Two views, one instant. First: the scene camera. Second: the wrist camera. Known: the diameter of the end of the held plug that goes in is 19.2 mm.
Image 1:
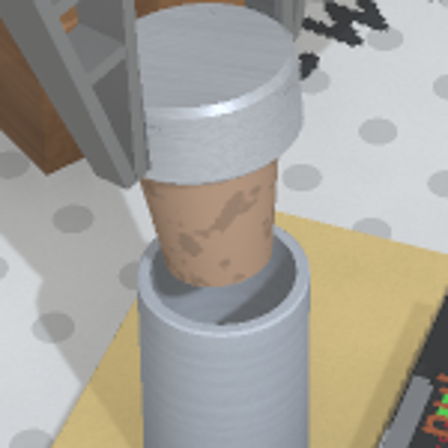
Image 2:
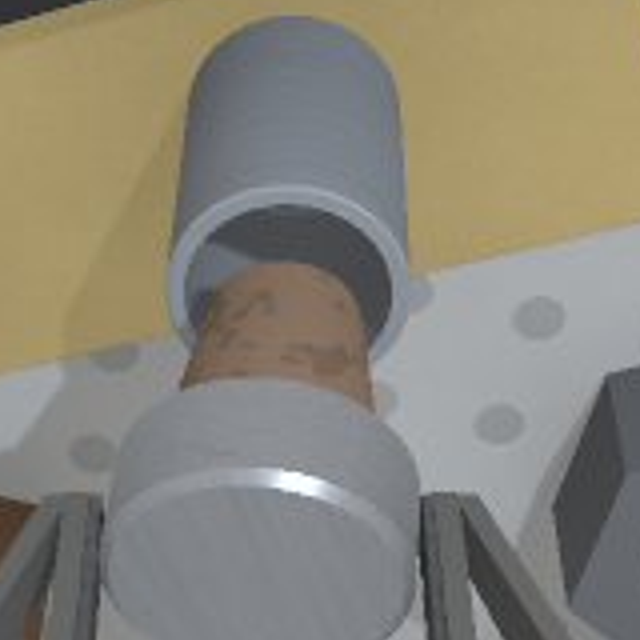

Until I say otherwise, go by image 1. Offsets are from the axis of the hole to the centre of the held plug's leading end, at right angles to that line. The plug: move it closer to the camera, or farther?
Closer

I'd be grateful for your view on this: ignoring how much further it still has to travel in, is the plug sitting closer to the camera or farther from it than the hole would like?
farther

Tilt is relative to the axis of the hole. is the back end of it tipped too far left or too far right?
left

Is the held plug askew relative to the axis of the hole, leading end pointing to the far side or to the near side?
near side

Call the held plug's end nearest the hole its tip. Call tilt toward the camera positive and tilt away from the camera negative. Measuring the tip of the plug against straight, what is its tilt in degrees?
+7.7°

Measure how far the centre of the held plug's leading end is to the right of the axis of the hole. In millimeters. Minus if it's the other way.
-0.6

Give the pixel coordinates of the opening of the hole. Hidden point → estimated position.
(223, 271)

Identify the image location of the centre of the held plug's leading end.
(218, 253)

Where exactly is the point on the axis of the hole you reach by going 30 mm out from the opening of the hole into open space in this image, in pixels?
(220, 109)

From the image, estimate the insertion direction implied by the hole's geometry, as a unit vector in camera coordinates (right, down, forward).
[-0.04, 0.79, 0.62]

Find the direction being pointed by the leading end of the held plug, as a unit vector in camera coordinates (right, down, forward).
[0.05, 0.86, 0.51]

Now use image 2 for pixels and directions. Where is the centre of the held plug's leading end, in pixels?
(285, 320)

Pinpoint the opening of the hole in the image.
(287, 296)

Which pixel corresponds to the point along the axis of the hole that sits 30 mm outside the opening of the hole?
(281, 494)

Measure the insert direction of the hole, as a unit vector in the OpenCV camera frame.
[0.03, -0.64, 0.77]

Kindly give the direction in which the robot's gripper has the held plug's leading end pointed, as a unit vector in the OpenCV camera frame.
[0.08, -0.74, 0.66]

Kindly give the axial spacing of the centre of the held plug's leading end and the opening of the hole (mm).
2.7 mm

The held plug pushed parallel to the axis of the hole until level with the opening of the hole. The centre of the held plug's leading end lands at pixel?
(285, 304)

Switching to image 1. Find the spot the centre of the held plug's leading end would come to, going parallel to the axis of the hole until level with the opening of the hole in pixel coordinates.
(219, 267)
